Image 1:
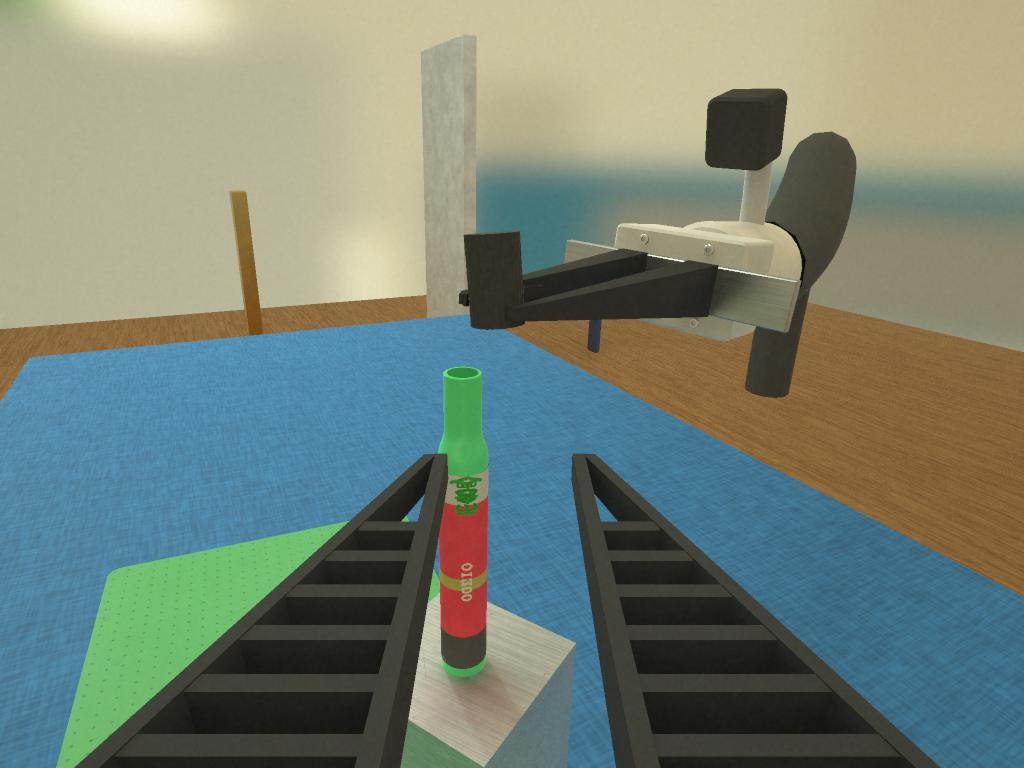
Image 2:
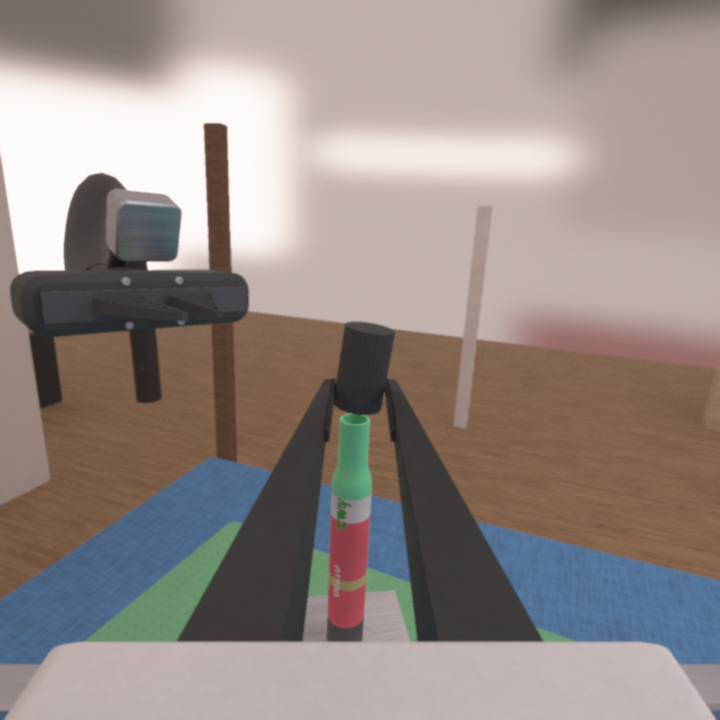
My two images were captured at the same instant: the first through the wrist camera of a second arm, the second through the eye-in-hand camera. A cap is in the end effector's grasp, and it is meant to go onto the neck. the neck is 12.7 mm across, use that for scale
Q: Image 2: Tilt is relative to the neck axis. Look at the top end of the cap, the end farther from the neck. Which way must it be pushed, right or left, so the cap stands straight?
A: Left

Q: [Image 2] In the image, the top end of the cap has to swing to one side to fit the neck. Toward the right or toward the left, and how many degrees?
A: Toward the left, 7°

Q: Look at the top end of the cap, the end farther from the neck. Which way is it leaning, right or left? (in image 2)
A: Right

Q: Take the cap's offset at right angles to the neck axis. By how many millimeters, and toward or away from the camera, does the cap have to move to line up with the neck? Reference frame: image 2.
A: 17.1 mm away from the camera.

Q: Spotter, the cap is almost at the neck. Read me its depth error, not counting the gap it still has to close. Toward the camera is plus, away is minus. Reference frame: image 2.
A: +17.1 mm

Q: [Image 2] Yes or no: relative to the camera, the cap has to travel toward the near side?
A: No
